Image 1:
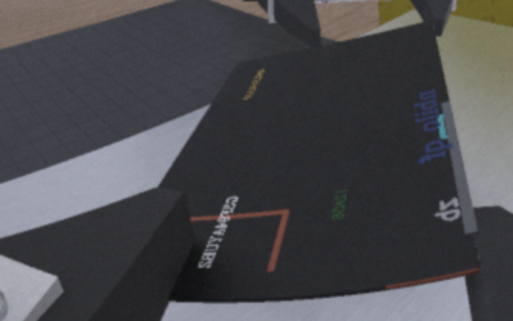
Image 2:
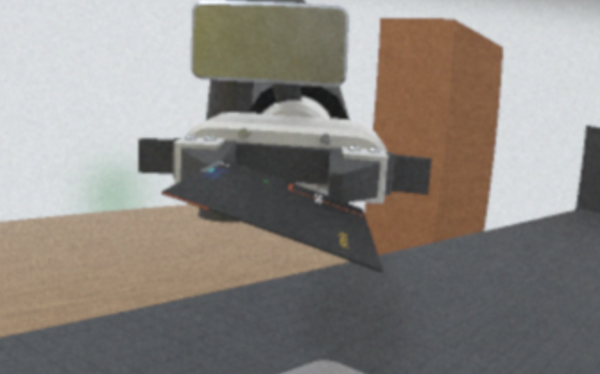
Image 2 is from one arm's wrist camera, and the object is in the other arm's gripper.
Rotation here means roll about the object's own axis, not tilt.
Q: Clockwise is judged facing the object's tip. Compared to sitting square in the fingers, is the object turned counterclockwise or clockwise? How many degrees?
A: 15 degrees clockwise

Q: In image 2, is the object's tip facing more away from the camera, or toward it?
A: Toward

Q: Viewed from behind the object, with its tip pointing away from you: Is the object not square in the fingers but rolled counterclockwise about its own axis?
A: Yes

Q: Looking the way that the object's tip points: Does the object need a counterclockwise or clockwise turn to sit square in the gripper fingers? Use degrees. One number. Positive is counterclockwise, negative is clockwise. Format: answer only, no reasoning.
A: -15

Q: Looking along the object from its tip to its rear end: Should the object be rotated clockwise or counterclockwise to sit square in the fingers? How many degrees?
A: 15 degrees counterclockwise
